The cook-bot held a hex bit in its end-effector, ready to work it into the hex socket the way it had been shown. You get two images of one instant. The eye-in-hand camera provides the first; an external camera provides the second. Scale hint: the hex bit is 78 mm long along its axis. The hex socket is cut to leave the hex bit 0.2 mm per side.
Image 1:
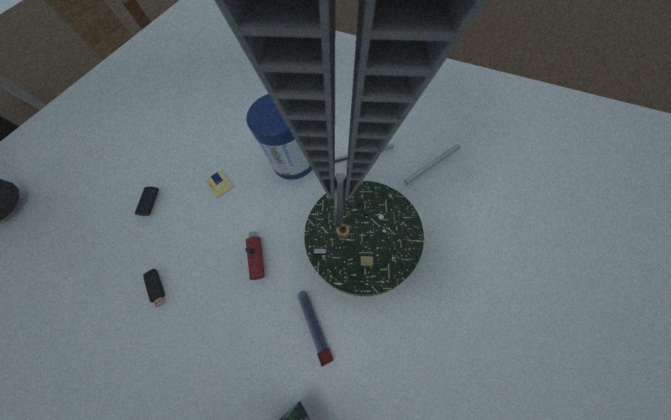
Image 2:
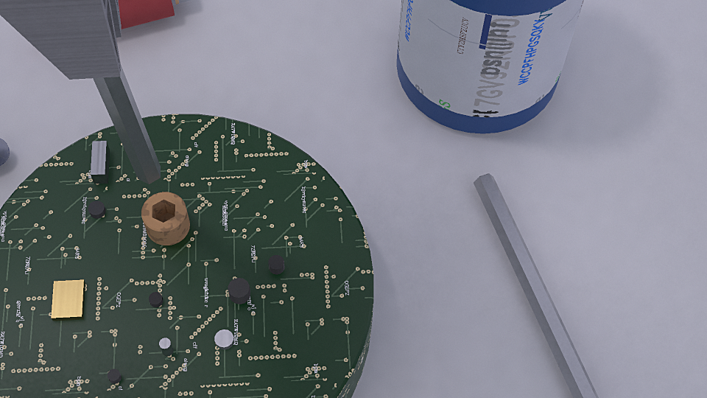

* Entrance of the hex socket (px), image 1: [342, 229]
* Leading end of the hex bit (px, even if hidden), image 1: [338, 224]
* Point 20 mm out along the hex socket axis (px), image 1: [341, 221]
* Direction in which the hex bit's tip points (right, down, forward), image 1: [0.00, 0.39, 0.92]
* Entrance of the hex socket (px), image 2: [163, 210]
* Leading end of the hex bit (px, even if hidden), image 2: [149, 173]
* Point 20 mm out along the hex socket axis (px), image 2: [153, 175]
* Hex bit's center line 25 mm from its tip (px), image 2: [131, 131]
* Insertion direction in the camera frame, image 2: [-0.01, 0.47, 0.88]
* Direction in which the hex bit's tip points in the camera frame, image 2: [0.00, 0.38, 0.93]
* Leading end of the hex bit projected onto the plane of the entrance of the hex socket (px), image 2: [158, 203]
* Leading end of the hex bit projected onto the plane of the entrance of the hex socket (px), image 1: [340, 231]
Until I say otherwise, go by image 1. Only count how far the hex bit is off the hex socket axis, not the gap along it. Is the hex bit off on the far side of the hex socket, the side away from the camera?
No
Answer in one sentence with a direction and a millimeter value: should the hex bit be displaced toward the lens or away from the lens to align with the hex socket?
It should be displaced 0.8 mm away from the lens.
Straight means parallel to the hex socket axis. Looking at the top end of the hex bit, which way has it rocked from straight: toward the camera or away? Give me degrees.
Toward the camera, 2°
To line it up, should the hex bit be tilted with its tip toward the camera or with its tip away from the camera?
Tilt it 2° with its tip toward the camera.
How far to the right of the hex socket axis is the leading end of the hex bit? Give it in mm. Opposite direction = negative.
-2.6
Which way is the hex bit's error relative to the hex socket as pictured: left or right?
Left
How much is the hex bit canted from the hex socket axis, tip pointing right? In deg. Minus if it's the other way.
-5
